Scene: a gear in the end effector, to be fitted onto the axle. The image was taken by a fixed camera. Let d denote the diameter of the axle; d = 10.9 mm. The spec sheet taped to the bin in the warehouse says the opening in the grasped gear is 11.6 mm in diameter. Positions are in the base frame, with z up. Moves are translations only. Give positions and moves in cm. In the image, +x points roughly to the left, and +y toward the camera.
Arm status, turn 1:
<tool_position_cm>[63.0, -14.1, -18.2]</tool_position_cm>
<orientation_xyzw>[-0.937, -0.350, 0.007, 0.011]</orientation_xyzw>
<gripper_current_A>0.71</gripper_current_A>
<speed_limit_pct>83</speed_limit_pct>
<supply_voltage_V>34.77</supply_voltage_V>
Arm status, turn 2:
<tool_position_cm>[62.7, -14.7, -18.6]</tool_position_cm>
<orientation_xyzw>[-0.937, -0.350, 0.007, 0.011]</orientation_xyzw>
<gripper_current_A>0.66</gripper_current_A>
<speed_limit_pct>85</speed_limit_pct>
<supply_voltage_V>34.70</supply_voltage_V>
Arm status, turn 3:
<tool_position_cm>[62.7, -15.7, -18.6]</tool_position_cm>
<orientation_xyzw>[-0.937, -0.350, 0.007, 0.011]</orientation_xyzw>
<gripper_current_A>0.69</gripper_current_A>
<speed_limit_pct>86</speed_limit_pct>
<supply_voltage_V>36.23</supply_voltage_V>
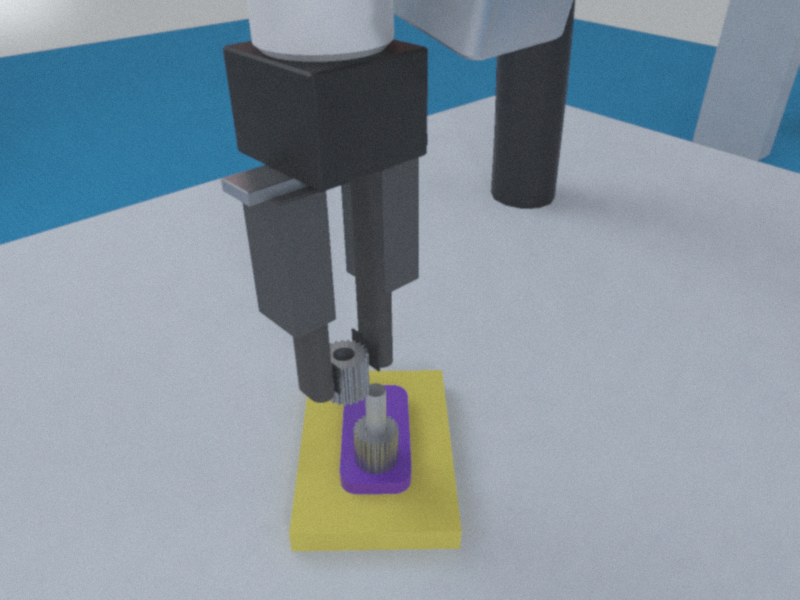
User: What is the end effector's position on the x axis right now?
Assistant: 62.7
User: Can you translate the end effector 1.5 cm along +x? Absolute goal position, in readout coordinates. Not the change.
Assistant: [64.2, -15.7, -18.6]
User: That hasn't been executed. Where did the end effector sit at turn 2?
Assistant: [62.7, -14.7, -18.6]
